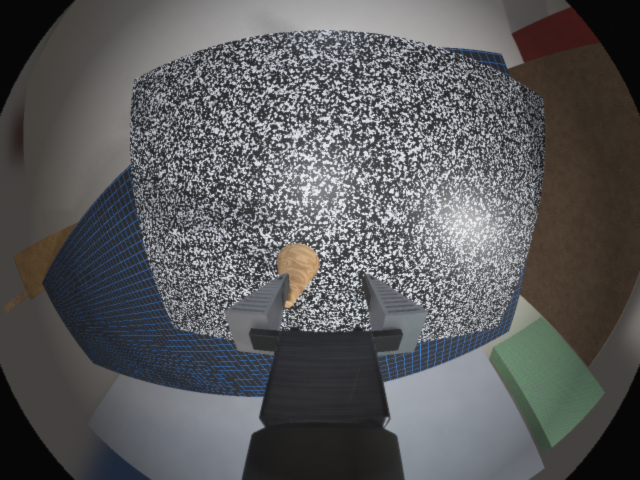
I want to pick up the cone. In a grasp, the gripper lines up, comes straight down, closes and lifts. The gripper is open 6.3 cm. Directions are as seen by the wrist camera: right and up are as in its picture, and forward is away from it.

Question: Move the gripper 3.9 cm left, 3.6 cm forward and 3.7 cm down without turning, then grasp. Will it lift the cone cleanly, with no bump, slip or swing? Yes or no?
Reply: No
